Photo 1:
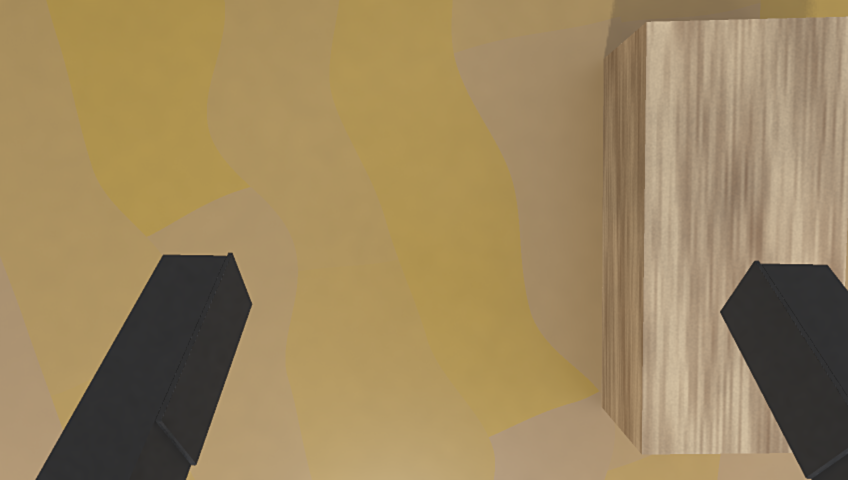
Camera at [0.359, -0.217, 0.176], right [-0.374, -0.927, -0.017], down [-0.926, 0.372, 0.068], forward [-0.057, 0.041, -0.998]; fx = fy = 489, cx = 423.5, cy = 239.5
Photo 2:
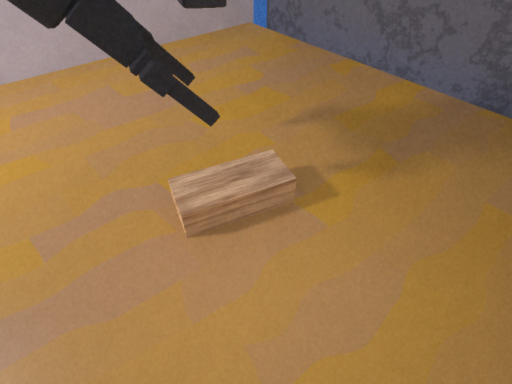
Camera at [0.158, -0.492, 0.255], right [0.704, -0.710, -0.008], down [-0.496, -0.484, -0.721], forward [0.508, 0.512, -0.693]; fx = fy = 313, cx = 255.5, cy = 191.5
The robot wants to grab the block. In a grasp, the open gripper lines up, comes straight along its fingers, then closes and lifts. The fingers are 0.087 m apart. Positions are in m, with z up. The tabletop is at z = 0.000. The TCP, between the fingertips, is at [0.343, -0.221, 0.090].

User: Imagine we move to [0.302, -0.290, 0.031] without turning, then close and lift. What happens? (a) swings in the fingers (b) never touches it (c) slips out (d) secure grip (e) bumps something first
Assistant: d

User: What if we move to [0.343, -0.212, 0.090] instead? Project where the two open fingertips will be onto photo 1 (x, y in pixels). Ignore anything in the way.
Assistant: [198, 297] and [688, 305]

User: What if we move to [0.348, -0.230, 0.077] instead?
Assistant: [300, 230] and [731, 236]

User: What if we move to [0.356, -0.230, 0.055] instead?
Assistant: [312, 196] and [665, 201]

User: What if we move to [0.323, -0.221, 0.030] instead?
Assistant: [346, 311] and [634, 316]
